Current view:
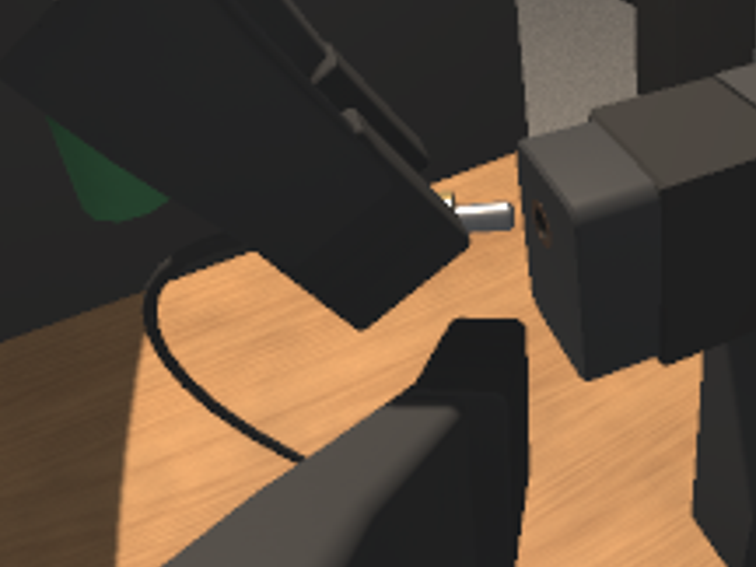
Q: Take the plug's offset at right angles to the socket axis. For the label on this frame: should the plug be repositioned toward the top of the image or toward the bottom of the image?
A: Bottom
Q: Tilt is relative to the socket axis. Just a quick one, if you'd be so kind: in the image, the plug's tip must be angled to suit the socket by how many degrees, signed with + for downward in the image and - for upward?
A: -11°
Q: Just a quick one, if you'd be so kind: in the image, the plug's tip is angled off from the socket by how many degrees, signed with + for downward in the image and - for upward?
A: +11°
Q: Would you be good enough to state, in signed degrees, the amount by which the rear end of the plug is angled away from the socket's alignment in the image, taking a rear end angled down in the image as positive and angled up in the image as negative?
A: -11°
